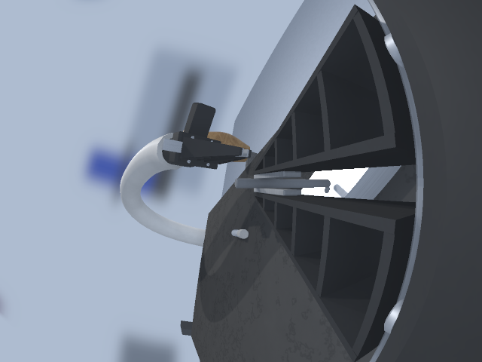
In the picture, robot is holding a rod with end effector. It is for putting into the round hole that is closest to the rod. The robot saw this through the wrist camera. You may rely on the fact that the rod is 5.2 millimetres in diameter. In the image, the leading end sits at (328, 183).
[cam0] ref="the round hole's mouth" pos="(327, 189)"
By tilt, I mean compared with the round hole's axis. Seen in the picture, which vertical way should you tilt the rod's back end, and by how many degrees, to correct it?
Up, 14°
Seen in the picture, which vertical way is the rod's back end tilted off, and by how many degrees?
Down, 14°
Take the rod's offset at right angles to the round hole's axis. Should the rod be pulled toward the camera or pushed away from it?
pushed
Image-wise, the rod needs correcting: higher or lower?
Lower
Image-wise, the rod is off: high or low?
High
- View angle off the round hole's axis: 49°
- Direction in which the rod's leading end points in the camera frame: [0.96, 0.01, 0.26]
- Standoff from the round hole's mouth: 3.5 mm
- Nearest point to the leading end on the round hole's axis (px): (323, 188)
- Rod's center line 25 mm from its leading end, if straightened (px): (299, 173)
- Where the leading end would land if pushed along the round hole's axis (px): (332, 184)
